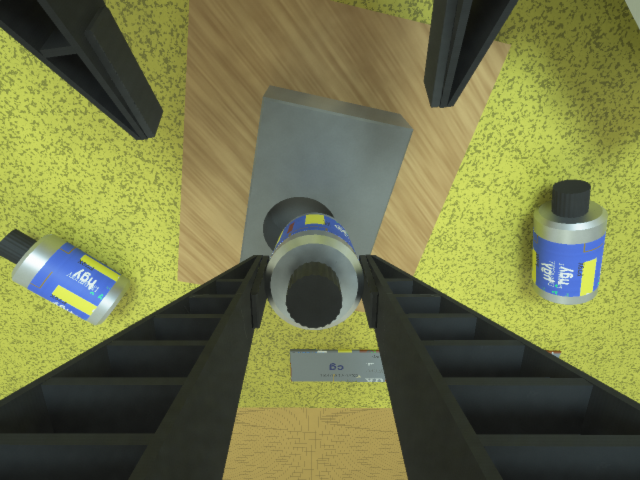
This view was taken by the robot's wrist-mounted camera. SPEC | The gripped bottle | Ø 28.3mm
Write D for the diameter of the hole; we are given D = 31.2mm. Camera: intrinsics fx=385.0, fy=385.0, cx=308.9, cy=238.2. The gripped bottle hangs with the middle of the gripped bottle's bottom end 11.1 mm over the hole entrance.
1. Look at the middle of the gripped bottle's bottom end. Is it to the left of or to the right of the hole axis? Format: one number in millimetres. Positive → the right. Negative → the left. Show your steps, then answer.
Leading end at (314, 247), hole at (299, 230)
Gap along the axis ≈ 11.1 mm
Pushed straight in, it lands at (314, 233)
Its miss has a component of 14.3 px to the right
Scale that way ≈ 2.38 px/mm
Offset = 14.3 / 2.38 = 6.0 mm
=> 6.0
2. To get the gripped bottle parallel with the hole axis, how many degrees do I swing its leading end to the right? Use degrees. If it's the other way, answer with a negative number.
-1
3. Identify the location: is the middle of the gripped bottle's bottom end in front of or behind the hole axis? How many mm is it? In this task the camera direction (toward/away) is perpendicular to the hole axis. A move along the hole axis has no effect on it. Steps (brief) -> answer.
Leading end at (314, 247), hole at (299, 230)
Gap along the axis ≈ 11.1 mm
Pushed straight in, it lands at (314, 233)
Its miss has a component of 2.1 px away from the viewer
Scale that way ≈ 2.07 px/mm
Offset = 2.1 / 2.07 = 1.0 mm
=> behind, 1.0 mm
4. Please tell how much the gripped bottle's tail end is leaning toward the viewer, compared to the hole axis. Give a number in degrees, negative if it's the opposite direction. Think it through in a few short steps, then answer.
Leading end at (314, 247)
50 mm back along its center line: (314, 290)
If it were straight, that would be at (314, 339)
The difference has a component of 43.1 px toward the viewer
At about 2.76 px/mm, that's 43.1 / 2.76 = 15.6 mm
Its tail end leans asin(15.6 / 50) = 18° that way, so its leading end points away from the viewer
=> 18
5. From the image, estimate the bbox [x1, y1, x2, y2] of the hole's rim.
[262, 197, 336, 261]
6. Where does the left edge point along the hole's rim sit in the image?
(262, 229)
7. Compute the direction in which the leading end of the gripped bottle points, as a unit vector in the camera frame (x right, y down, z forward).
[0.01, -0.21, 0.98]
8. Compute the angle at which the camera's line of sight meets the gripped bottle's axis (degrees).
13 deg
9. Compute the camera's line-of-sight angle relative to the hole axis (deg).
29 deg
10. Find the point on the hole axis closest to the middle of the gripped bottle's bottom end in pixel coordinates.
(299, 244)
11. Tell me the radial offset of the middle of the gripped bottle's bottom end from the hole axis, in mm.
6.1 mm
